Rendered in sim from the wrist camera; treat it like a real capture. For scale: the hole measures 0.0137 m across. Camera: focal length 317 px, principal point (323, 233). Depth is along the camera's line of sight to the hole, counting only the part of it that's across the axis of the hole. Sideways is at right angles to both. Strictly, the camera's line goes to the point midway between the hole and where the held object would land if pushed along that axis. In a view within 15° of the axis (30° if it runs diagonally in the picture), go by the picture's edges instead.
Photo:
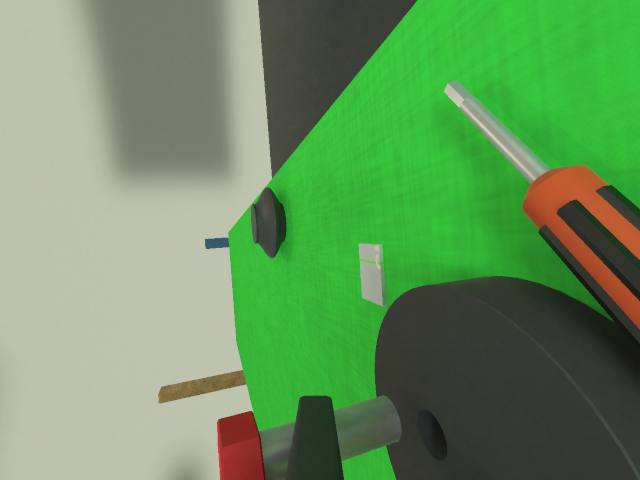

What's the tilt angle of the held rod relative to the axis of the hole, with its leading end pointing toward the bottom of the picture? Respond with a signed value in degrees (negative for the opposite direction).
-1
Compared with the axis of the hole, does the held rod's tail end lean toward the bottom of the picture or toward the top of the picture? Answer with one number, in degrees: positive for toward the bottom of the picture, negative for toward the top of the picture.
+1
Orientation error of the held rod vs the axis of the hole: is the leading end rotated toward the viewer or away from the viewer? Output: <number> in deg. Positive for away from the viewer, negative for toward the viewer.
+3
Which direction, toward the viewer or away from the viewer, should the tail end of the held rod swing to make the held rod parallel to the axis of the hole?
Away
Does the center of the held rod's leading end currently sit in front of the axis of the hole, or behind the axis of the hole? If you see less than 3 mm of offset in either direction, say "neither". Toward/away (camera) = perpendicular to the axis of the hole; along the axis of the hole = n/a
Behind
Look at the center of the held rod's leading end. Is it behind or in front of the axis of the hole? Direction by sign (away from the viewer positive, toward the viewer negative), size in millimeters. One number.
+5.9
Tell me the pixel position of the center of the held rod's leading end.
(389, 418)
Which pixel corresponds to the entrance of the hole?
(431, 434)
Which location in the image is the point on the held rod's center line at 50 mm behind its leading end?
(226, 469)
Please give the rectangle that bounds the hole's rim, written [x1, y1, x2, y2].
[417, 409, 447, 461]
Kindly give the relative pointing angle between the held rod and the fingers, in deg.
69°
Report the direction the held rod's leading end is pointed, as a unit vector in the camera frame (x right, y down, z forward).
[0.93, -0.05, 0.37]
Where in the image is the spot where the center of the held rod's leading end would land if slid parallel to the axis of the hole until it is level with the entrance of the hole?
(413, 410)
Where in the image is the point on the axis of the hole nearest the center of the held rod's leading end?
(406, 442)
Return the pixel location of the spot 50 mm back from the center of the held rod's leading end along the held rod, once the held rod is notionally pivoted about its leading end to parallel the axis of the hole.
(226, 466)
